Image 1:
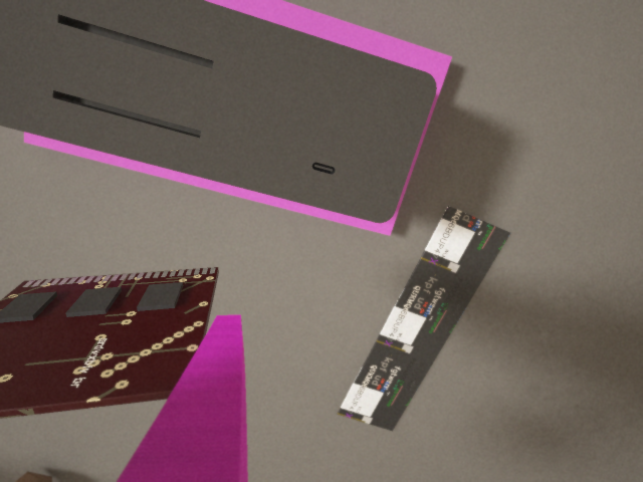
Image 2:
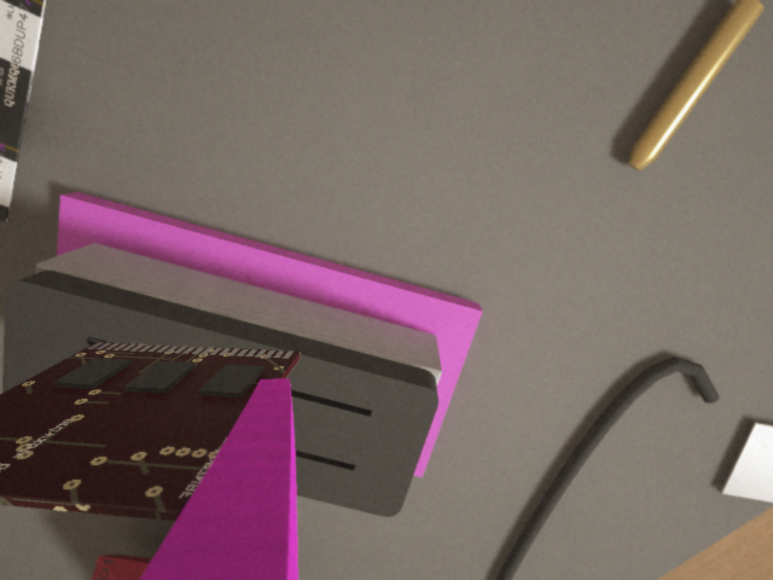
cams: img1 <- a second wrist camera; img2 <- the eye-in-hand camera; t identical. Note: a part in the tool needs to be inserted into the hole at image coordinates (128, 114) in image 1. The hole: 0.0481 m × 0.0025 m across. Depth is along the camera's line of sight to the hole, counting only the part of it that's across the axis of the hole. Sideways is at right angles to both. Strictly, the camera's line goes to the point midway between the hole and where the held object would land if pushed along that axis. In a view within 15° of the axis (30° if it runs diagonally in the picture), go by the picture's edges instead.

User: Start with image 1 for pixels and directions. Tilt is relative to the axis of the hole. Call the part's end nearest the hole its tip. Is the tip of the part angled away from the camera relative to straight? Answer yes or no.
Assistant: yes

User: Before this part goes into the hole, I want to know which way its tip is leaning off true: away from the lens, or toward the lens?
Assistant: Away from the lens

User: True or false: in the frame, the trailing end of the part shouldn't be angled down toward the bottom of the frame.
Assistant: True

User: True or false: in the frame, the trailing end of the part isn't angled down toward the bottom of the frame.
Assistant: False

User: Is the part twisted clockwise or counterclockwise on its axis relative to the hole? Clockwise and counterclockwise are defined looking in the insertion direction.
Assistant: Counterclockwise
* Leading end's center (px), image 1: (125, 276)
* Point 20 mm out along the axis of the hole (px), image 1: (100, 116)
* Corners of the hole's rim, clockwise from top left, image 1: (53, 90), (201, 130), (199, 138), (52, 97)
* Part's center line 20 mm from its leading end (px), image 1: (96, 316)
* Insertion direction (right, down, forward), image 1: [-0.06, -0.33, 0.94]
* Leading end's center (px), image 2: (196, 349)
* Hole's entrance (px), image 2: (302, 395)
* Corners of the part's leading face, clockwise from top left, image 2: (99, 341), (298, 350), (299, 357), (100, 348)
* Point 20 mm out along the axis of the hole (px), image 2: (288, 431)
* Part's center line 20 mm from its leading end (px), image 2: (139, 394)
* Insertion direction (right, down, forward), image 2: [0.02, -0.31, 0.95]
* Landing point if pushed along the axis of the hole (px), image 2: (258, 285)
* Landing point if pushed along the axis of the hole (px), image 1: (177, 224)

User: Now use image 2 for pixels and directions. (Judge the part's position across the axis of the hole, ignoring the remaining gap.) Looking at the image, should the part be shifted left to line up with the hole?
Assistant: No
